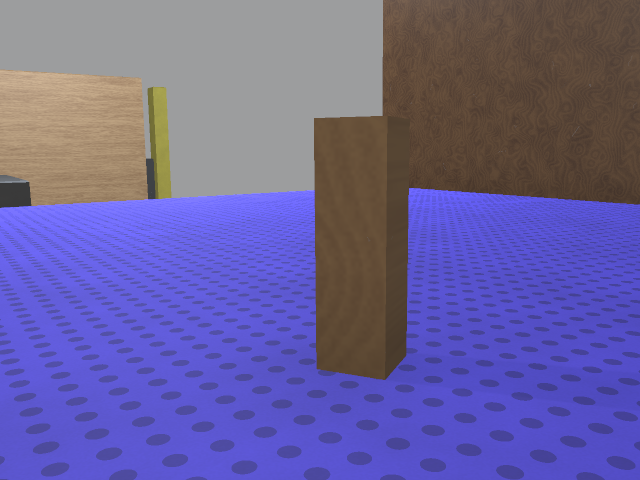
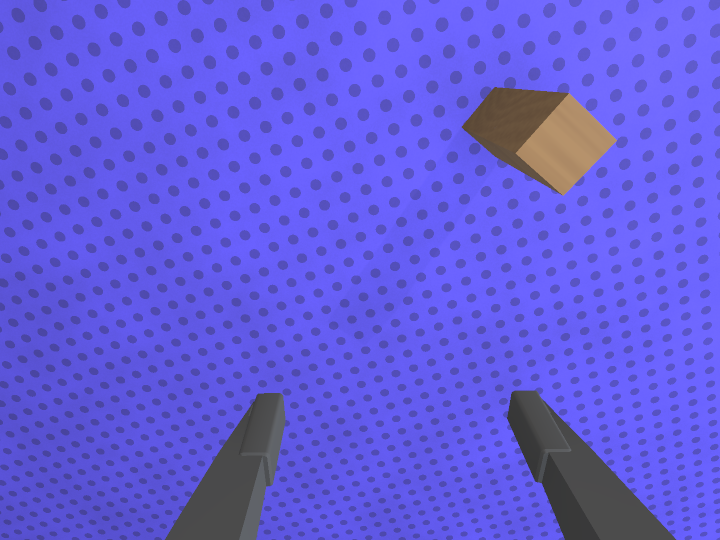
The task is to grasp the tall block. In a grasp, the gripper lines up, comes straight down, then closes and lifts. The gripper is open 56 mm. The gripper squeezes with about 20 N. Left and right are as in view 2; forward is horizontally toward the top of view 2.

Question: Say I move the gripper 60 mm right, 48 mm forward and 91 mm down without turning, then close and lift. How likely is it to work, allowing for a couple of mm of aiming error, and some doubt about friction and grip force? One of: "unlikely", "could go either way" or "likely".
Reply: could go either way

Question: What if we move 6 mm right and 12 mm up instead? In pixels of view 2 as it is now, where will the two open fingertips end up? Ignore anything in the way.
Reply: [302, 442] and [549, 439]

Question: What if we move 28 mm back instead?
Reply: [291, 486] and [494, 484]

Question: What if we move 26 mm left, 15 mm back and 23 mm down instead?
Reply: [214, 394] and [393, 392]

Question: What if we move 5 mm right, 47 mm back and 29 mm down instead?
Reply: [320, 455] and [477, 453]

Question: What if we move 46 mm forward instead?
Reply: [268, 230] and [539, 228]

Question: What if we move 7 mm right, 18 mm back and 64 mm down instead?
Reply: [328, 330] and [467, 329]

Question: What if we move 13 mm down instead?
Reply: [291, 375] and [493, 373]

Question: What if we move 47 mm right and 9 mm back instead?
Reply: [468, 432] and [683, 429]
